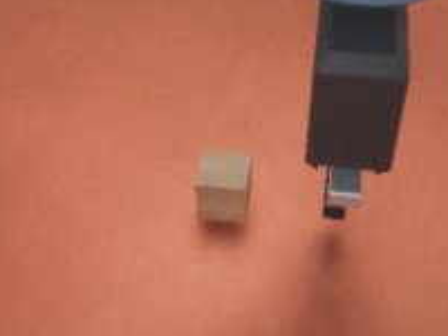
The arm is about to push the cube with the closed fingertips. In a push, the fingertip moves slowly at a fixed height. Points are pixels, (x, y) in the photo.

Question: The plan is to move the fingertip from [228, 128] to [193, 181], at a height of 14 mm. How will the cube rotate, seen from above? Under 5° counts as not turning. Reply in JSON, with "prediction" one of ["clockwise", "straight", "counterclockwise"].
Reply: {"prediction": "counterclockwise"}
